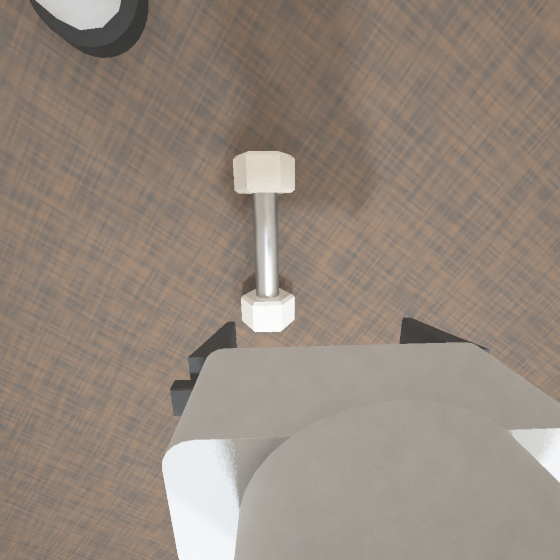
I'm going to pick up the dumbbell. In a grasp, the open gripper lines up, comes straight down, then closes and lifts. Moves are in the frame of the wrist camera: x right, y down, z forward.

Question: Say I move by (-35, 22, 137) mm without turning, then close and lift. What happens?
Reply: It slips out as the fingers close.

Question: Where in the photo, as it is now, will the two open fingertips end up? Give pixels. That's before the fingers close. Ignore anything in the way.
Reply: (225, 328) and (311, 326)

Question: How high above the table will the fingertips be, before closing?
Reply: 22 mm
